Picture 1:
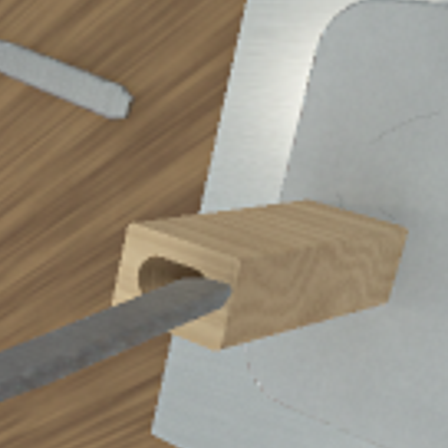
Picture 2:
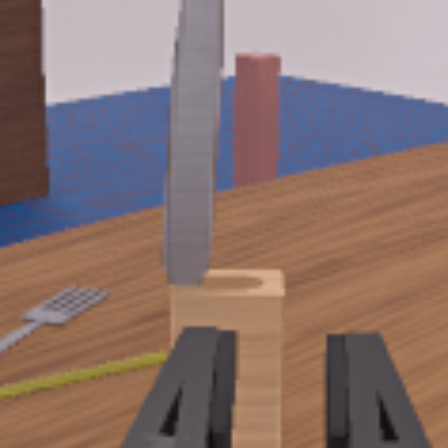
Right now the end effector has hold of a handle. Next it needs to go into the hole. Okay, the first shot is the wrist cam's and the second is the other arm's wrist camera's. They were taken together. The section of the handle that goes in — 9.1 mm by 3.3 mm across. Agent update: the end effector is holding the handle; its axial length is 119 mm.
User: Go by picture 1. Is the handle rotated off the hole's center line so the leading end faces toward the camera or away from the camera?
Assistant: toward
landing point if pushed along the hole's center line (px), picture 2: [185, 287]
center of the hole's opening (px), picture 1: [172, 285]
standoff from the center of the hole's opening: 0.4 mm
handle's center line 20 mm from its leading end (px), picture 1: [127, 324]
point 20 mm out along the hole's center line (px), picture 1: [92, 301]

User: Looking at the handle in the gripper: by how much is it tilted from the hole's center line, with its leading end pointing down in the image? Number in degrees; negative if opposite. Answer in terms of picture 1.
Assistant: -7
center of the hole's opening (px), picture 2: [227, 282]
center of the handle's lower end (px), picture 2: [185, 285]

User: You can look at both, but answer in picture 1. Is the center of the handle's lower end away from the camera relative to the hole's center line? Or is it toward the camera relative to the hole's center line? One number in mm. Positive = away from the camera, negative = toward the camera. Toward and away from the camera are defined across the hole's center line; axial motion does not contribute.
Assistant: -7.9

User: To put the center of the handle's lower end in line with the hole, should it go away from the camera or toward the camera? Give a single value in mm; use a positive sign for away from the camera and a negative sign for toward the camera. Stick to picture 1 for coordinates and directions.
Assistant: +7.9
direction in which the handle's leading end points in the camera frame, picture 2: [-0.07, 0.95, 0.29]
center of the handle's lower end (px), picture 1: [216, 286]
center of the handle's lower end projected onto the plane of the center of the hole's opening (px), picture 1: [218, 286]
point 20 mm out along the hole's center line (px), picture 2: [227, 179]
